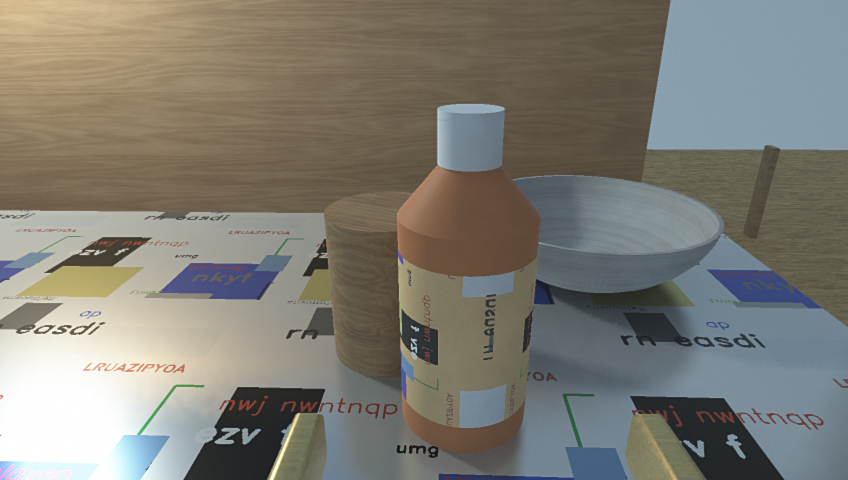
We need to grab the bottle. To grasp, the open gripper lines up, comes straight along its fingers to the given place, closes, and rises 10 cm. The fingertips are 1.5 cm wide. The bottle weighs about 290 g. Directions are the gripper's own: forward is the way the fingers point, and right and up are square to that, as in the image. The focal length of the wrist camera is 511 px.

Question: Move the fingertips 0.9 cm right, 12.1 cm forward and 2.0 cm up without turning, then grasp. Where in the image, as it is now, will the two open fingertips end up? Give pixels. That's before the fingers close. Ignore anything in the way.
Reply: [396, 188] and [554, 188]

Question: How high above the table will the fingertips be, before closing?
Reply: 12.4 cm

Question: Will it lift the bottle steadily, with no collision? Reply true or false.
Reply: false
